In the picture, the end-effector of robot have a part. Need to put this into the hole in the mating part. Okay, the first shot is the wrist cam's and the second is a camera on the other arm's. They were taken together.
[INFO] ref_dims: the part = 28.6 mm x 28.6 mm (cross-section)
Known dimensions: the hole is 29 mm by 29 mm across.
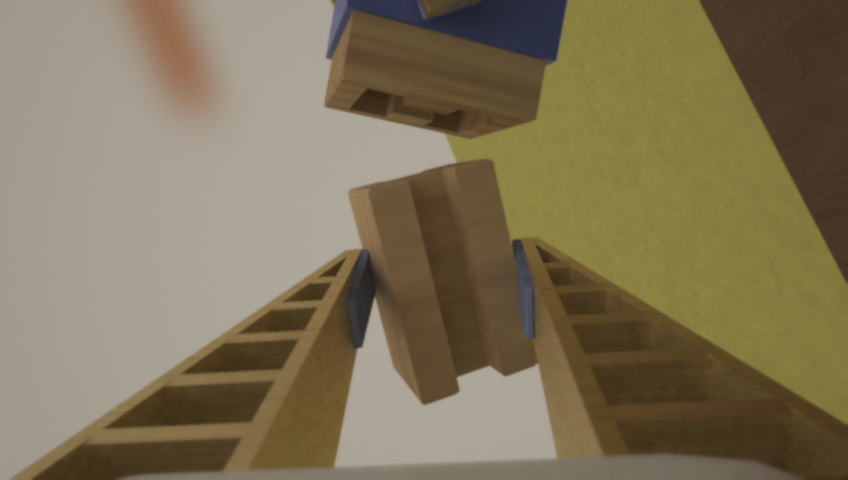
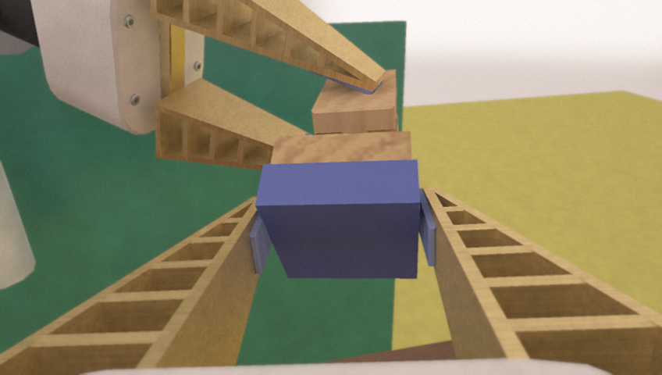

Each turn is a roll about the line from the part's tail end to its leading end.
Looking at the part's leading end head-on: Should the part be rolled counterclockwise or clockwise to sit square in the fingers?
Clockwise

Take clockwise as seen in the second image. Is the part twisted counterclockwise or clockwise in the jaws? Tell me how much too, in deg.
20° counterclockwise

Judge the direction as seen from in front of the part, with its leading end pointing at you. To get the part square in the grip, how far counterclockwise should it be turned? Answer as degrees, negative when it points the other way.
-20
